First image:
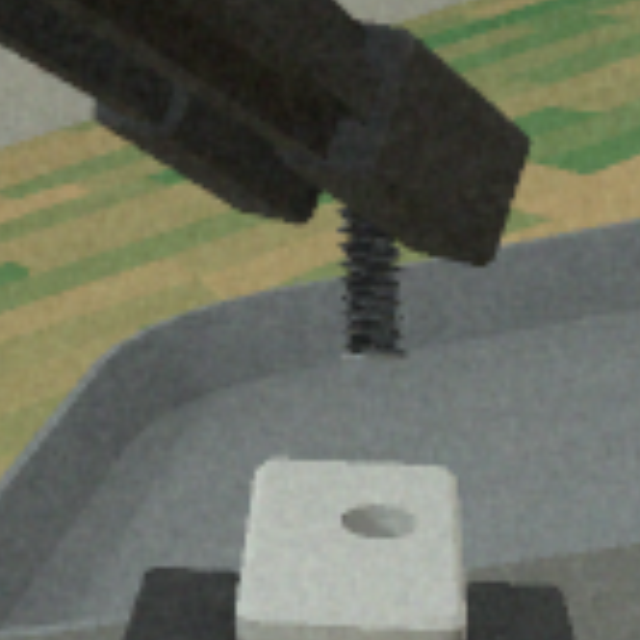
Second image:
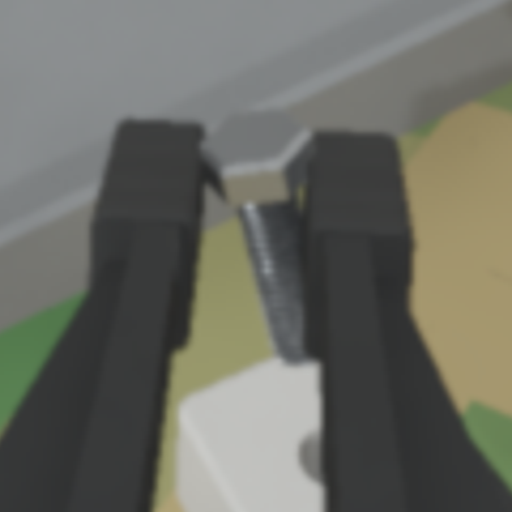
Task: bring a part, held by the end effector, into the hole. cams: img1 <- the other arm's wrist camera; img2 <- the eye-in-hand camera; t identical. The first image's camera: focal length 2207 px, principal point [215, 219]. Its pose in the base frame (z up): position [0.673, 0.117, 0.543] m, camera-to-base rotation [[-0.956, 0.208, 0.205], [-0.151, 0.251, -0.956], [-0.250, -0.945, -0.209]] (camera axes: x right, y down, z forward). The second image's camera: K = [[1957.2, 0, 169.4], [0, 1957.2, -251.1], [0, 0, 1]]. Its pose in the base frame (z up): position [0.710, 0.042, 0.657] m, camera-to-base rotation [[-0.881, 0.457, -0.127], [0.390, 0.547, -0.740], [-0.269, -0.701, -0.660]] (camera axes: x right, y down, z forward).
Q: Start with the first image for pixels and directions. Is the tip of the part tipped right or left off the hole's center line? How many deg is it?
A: 3° right
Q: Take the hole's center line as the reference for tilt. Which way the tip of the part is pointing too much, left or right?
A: It points too much to the right.
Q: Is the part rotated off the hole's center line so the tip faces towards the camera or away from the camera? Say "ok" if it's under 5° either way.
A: Towards
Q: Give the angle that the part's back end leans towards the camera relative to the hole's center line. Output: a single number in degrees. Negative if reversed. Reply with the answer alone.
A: -21
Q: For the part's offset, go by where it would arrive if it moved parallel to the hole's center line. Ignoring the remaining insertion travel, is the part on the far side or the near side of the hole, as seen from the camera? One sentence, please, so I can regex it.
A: It is on the far side.
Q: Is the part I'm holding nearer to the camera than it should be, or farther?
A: It's farther than it should be.
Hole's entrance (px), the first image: [379, 521]
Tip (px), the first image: [373, 360]
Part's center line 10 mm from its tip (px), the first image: [370, 240]
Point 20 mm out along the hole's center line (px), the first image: [388, 295]
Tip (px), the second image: [302, 348]
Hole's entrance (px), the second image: [330, 456]
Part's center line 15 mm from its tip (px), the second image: [272, 220]
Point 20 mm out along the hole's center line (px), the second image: [342, 338]
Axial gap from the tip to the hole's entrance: 12.4 mm
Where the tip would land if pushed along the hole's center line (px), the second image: [296, 419]
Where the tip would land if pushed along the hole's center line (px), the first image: [368, 496]
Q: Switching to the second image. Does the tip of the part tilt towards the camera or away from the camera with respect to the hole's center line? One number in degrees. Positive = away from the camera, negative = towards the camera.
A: -15
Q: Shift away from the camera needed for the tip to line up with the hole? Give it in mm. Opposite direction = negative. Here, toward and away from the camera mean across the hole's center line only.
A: -3.5
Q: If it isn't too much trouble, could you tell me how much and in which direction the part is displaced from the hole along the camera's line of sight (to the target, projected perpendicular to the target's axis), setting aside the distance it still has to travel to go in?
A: 3.5 mm away from the camera
